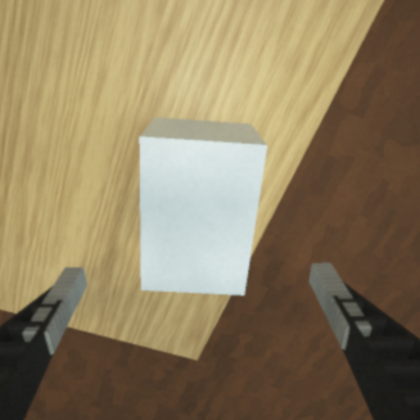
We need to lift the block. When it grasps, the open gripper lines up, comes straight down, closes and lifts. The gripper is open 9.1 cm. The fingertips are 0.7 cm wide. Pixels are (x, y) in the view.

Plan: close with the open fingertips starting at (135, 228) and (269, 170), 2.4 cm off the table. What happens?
It's held firmly, and lifts cleanly.
